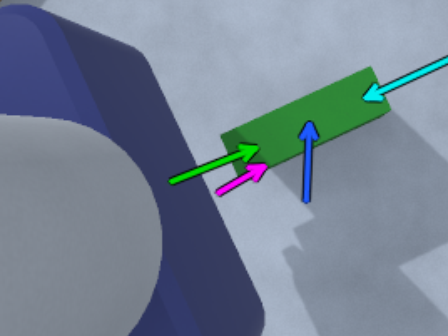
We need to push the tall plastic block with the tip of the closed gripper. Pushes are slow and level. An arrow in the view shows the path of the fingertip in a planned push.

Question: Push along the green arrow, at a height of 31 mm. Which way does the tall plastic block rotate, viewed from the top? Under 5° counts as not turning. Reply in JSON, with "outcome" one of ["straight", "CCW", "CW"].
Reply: {"outcome": "straight"}
